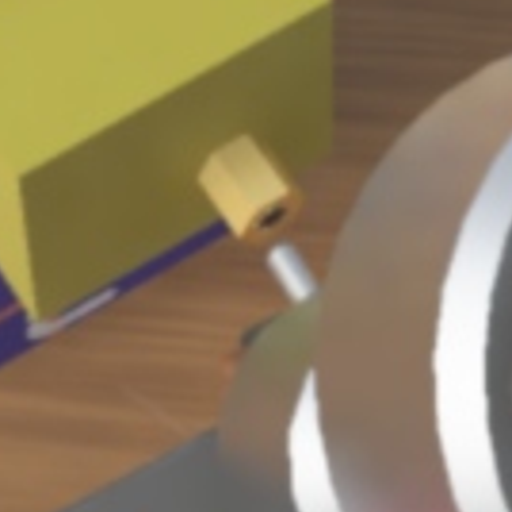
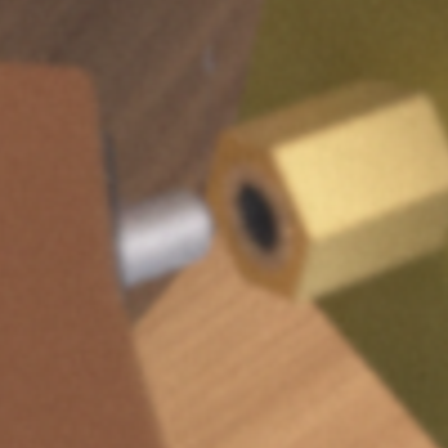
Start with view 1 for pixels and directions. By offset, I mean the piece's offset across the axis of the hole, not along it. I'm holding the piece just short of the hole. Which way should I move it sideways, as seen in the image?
Right.
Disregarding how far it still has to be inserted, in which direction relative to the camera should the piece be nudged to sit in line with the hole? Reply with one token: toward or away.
away
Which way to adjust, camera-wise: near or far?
Far.
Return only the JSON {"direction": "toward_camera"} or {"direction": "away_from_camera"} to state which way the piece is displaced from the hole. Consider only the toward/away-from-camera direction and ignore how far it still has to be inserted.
{"direction": "toward_camera"}
